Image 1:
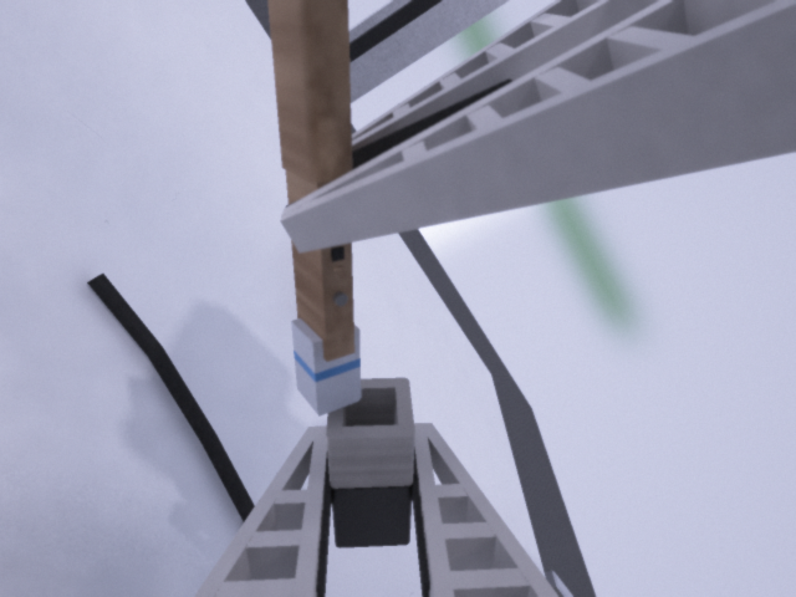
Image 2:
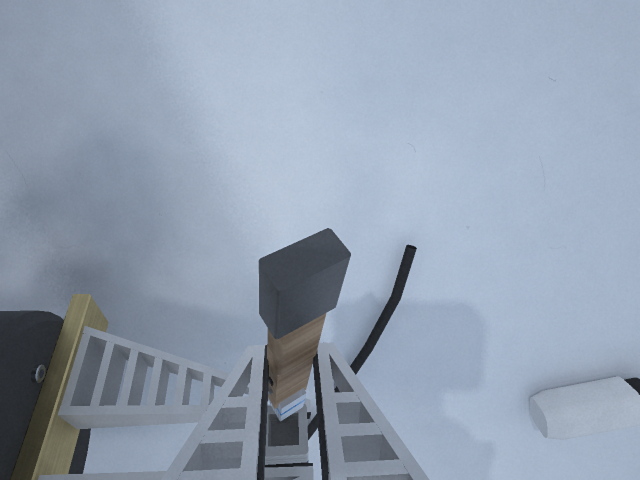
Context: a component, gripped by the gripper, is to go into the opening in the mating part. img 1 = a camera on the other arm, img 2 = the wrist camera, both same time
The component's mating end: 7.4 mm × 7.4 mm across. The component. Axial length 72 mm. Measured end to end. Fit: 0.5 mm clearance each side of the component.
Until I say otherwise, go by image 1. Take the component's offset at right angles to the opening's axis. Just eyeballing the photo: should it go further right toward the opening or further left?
It should go further right.
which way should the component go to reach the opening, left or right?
right
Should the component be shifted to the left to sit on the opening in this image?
No
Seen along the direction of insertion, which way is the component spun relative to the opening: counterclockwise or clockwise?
It's spun counterclockwise.
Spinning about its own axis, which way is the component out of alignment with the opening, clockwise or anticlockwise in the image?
It's out anticlockwise.
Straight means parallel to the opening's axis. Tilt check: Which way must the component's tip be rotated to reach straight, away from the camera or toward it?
The tip must be rotated 5° away from the camera.
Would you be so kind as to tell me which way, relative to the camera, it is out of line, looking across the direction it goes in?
Away from the camera
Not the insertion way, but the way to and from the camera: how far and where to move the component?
1 mm closer to the camera
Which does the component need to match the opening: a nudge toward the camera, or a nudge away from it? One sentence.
It needs a nudge toward the camera.
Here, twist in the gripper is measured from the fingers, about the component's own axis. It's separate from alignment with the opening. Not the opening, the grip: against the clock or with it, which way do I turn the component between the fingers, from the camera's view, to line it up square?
with
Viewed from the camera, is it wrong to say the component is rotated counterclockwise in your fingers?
No
